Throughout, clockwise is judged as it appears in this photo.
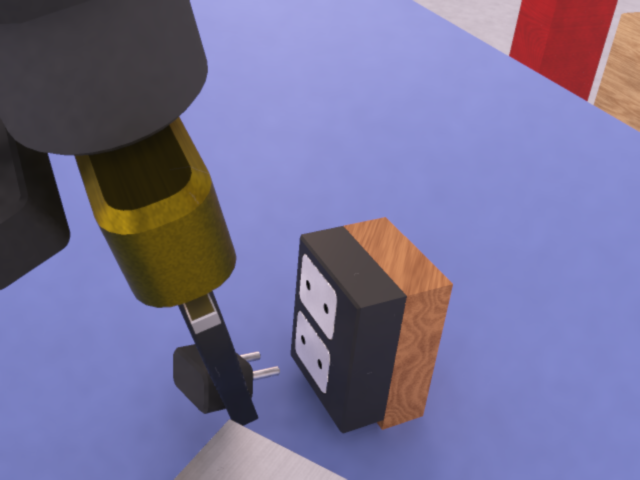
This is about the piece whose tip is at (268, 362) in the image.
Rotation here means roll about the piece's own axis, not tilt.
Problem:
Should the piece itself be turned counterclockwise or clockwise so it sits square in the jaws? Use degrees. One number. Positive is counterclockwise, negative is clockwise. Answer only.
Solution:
-23.7
